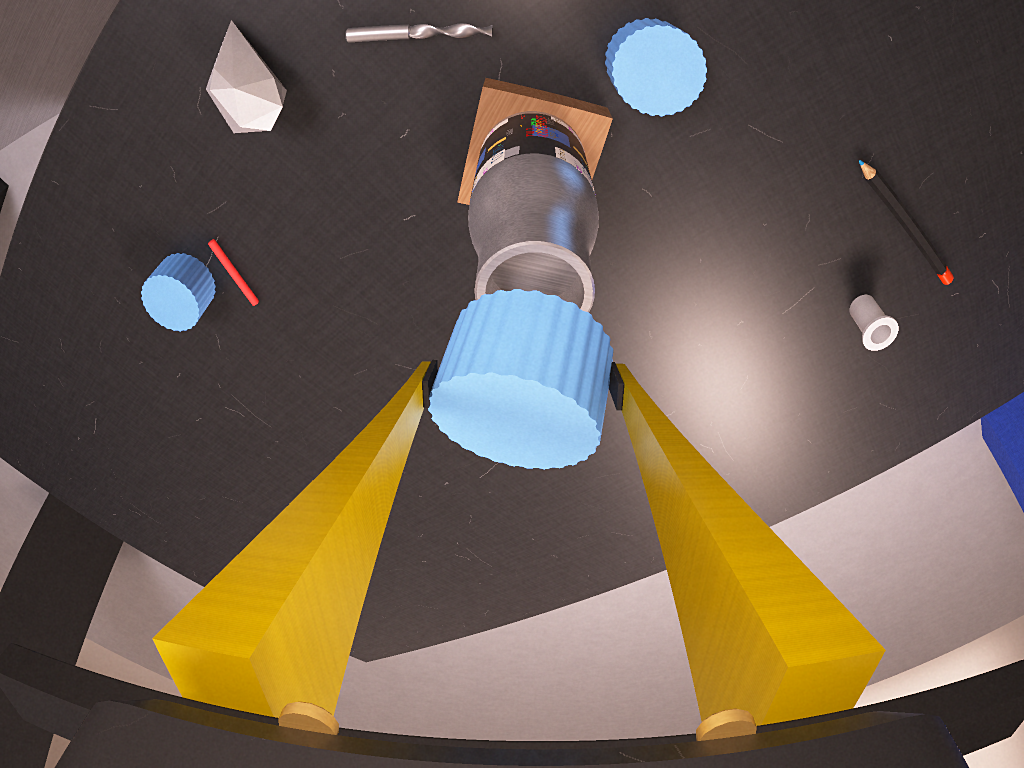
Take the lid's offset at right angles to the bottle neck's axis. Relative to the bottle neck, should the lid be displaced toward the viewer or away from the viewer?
Away from the viewer
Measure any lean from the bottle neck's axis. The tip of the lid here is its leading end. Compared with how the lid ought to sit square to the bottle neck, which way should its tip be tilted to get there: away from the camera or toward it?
Away from the camera
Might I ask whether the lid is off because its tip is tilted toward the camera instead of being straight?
Yes
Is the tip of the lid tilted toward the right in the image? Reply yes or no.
yes
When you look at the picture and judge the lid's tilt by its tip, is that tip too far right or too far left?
The tip is too far right.
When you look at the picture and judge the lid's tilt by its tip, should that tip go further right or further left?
The tip should go further left.
